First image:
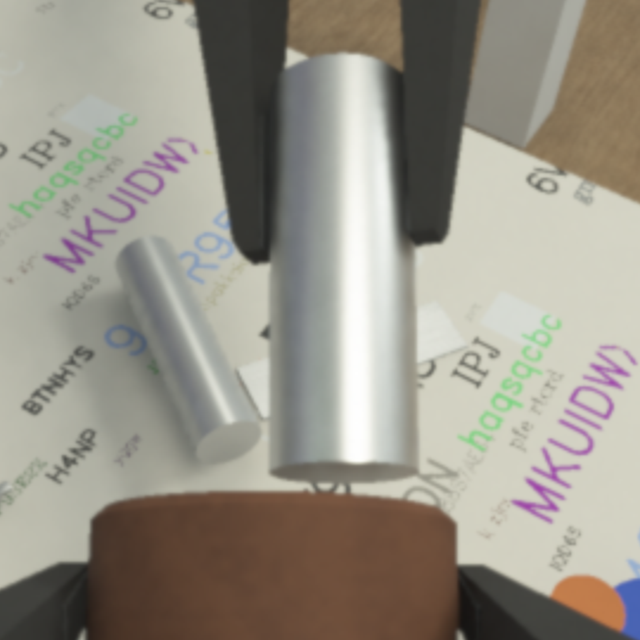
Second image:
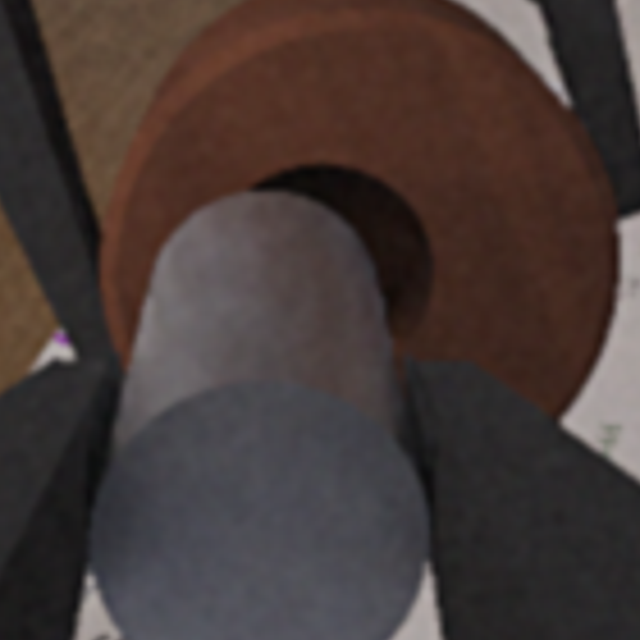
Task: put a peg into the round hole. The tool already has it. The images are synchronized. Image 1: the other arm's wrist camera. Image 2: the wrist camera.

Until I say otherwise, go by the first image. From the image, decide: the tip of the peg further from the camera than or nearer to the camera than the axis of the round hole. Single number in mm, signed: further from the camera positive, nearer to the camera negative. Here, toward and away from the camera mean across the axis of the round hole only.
-0.4
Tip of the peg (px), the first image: x=344, y=473
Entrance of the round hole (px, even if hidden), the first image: x=304, y=513
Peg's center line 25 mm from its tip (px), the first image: x=343, y=307
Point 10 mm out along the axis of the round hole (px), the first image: x=305, y=444
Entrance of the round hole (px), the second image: x=321, y=274
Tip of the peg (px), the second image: x=264, y=302
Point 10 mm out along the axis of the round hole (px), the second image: x=323, y=301
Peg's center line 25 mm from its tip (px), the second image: x=263, y=382
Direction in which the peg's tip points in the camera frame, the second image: [-0.08, -0.19, 0.98]
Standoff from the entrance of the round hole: 5.8 mm
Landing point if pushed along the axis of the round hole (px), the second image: x=265, y=287
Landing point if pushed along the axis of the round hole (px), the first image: x=344, y=513
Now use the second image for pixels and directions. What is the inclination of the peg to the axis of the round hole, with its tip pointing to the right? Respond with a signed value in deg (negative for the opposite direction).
-1
